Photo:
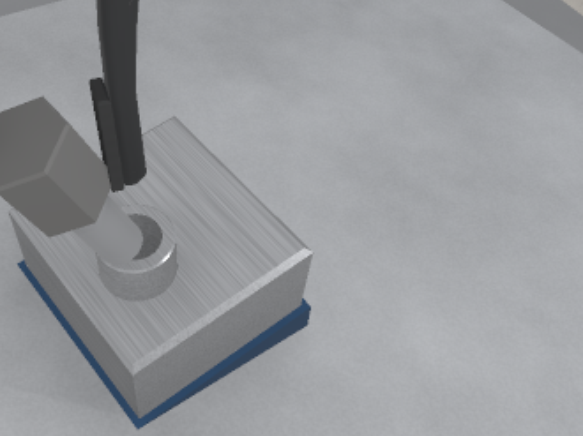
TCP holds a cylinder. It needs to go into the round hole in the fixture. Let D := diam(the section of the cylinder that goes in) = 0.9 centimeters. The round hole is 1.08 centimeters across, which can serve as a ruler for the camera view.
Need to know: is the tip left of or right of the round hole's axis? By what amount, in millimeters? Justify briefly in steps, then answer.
Tip at [121, 243], round hole at [134, 236]
Gap along the axis ≈ 1.8 mm
Pushed straight in, it lands at [121, 248]
Its miss has a component of 14.1 px left
Scale that way ≈ 5.16 px/mm
Offset = 14.1 / 5.16 = 2.7 mm
So: left, 2.7 mm

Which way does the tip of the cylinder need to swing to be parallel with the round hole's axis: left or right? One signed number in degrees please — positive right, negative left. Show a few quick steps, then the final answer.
Tip at [121, 243]
30 mm back along its center line: [43, 166]
If it were straight, that would be at [106, 140]
The difference has a component of 66.4 px left
At about 6.28 px/mm, that's 66.4 / 6.28 = 10.6 mm
Its back end leans asin(10.6 / 30) = 21° that way, so its tip points right
So: -21

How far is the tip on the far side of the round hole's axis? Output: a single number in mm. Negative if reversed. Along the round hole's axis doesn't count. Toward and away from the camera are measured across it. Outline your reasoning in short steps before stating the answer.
Tip at [121, 243], round hole at [134, 236]
Gap along the axis ≈ 1.8 mm
Pushed straight in, it lands at [121, 248]
Its miss has a component of 10.0 px towards the camera
Scale that way ≈ 4.31 px/mm
Offset = 10.0 / 4.31 = 2.3 mm
So: -2.3

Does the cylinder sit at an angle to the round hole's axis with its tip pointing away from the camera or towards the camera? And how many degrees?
away, 4°
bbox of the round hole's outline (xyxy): [106, 213, 162, 260]
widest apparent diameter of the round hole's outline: 55 px
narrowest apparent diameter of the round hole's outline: 46 px
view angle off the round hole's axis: 34°
